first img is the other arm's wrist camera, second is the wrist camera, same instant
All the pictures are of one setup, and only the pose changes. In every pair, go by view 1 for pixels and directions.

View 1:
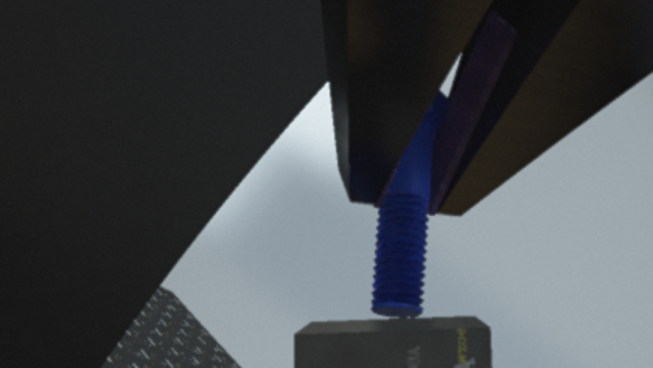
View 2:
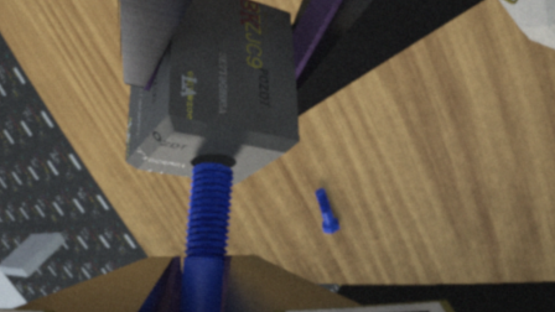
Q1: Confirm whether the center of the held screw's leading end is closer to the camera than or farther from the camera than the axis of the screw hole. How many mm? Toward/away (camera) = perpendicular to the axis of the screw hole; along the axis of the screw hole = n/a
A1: 2.2 mm closer
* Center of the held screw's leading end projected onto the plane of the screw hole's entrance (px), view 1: [397, 328]

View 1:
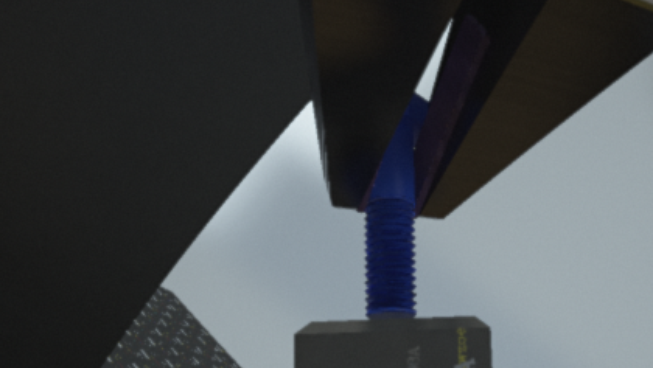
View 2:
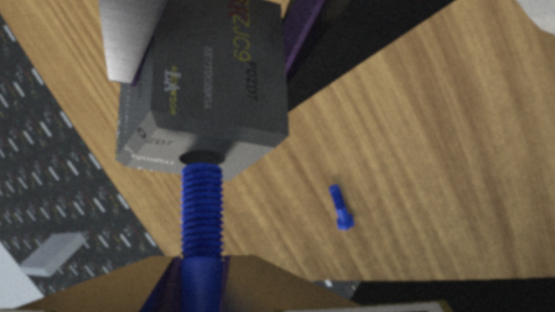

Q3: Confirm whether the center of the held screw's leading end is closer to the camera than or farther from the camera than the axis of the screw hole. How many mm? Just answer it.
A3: 0.0 mm
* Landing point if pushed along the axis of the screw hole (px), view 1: [391, 330]

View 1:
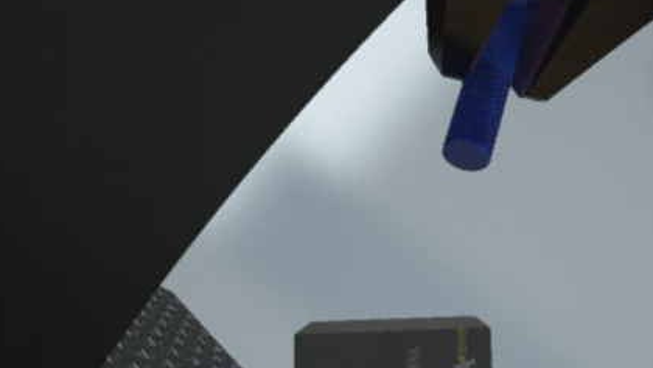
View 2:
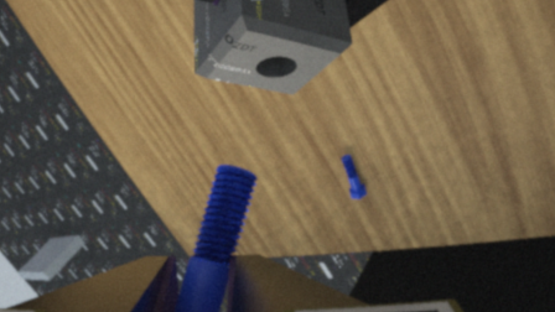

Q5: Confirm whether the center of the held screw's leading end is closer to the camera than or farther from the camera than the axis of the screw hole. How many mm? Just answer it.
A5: 2.9 mm closer
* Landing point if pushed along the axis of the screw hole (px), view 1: [472, 325]

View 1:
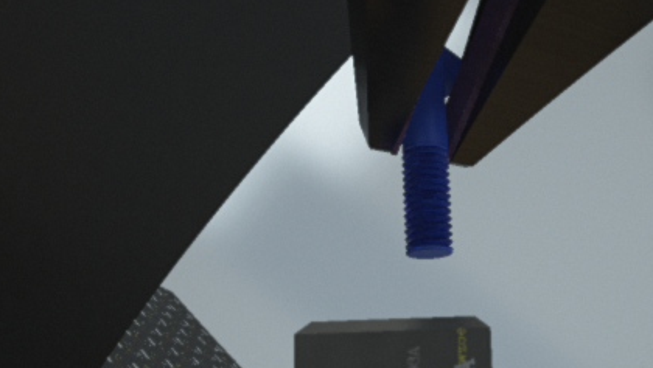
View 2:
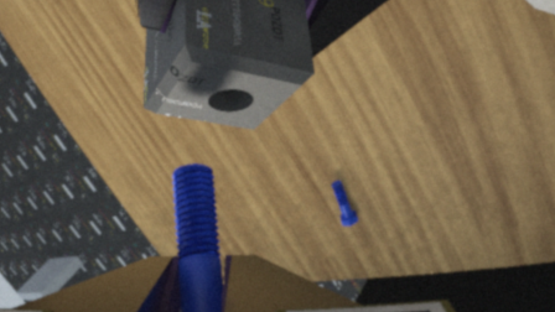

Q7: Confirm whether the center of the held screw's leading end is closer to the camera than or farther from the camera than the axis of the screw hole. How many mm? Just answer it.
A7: 5.9 mm farther
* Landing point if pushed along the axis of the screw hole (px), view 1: [431, 336]

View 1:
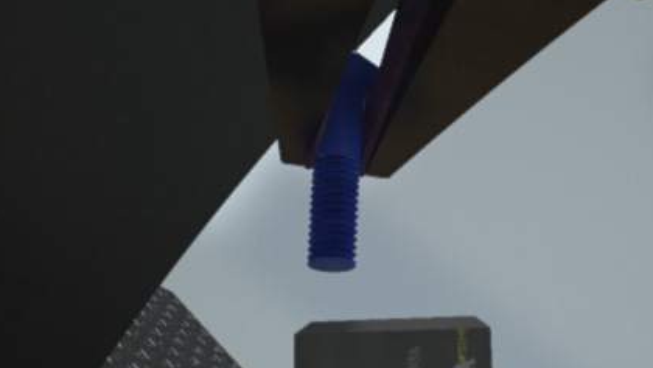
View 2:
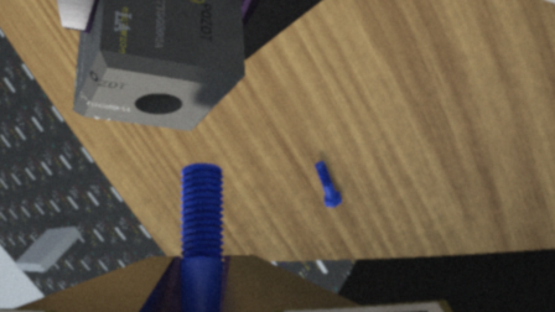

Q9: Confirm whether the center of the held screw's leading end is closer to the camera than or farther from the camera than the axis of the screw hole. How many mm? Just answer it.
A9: 3.8 mm farther
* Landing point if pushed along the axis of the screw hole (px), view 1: [331, 335]
